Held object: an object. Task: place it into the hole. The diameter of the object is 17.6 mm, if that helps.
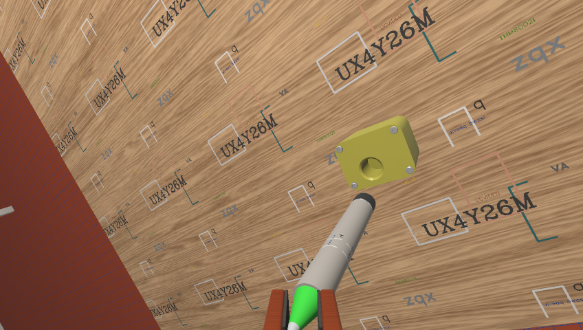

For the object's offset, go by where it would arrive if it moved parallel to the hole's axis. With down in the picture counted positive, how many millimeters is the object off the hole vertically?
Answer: 17.9 mm
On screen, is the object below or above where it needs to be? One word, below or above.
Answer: below
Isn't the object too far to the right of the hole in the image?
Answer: Yes
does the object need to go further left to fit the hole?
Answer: yes
